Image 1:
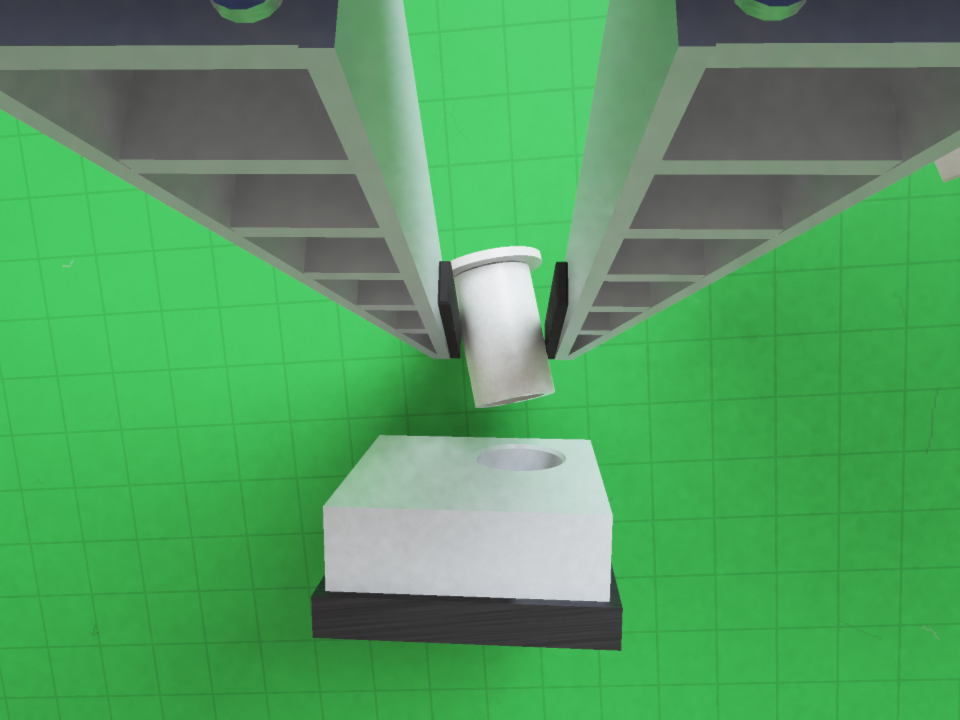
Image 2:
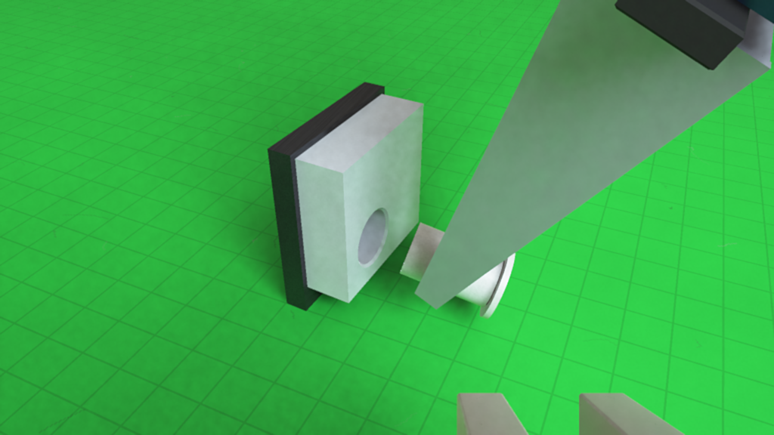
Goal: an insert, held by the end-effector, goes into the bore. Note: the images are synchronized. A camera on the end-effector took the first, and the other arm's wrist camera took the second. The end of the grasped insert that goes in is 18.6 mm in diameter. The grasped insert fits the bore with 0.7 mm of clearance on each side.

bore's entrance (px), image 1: (519, 456)
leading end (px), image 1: (515, 399)
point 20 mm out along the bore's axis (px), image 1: (520, 372)
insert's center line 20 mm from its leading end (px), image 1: (498, 316)
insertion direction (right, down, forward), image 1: [0.00, 0.99, 0.16]
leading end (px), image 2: (410, 247)
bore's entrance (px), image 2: (373, 237)
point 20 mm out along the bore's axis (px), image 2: (425, 255)
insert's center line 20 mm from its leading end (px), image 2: (464, 270)
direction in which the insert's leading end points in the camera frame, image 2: [-0.93, -0.37, 0.05]
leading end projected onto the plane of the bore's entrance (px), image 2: (375, 236)
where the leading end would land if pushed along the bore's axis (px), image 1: (514, 456)
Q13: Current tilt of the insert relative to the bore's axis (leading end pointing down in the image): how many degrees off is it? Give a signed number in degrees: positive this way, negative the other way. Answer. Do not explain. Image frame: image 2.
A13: -3
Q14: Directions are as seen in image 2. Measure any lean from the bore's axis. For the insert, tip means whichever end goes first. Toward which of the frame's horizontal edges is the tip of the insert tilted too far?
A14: Toward the top edge
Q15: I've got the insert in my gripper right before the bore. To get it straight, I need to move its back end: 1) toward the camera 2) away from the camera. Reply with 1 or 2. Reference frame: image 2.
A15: 1
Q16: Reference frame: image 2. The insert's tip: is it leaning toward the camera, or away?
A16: toward
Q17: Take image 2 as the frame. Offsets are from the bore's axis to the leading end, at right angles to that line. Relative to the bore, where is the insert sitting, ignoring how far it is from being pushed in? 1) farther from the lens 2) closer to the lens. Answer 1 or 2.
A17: 1
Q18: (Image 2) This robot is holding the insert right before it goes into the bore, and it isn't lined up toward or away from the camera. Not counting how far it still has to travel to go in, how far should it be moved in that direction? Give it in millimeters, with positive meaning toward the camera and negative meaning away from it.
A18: +0.8 mm
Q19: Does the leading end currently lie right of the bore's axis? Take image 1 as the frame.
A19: no
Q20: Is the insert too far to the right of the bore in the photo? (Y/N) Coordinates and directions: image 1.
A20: N
